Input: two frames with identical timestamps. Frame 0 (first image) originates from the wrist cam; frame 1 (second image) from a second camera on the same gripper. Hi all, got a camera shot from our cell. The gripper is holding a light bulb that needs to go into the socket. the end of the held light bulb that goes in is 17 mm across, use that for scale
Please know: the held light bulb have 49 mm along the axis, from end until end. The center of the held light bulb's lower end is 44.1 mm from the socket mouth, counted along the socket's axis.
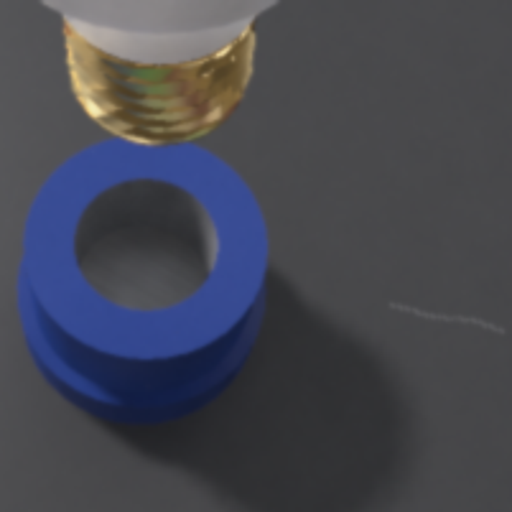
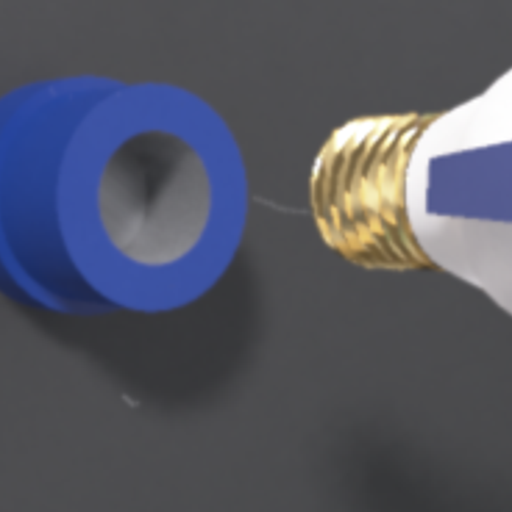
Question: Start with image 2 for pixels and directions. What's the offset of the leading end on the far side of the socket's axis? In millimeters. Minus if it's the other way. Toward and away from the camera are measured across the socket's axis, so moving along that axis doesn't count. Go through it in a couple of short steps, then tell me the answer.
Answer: Image 2: leading end at [366, 192], socket at [155, 197]
Image 1: leading end at [160, 73], socket at [145, 243]
Let g be the gap along the axis, d the offset away from image 2's camera, and s the offset downward in image 2
s ≈ -1.1 mm
In image 2 it looks 23.5 mm out along the axis: 0.53 g + 0.85 d = 23.5
In image 1 it looks -0.1 mm across the axis (right is positive): 0.99 d + 0.14 s = -0.1
Solving: g = 44.3 mm, d = 0.1 mm
=> 0.1
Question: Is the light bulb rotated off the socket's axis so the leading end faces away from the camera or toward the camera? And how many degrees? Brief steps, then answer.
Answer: Leading end at [366, 192]
10 mm back along its center line: [424, 192]
If it were straight, that would be at [427, 193]
The difference has a component of 2.9 px toward the camera
At about 6.79 px/mm, that's 2.9 / 6.79 = 0.4 mm
Its back end leans asin(0.4 / 10) = 2° that way, so its leading end points away from the camera
=> away, 2°
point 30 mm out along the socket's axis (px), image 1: [154, 144]
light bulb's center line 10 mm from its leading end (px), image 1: [160, 20]
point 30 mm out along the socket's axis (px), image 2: [289, 200]
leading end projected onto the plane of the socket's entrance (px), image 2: [156, 189]
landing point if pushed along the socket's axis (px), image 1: [145, 235]
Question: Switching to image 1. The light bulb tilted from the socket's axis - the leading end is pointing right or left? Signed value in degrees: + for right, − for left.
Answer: 3
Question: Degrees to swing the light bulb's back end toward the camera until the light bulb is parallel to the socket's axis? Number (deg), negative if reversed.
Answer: 0
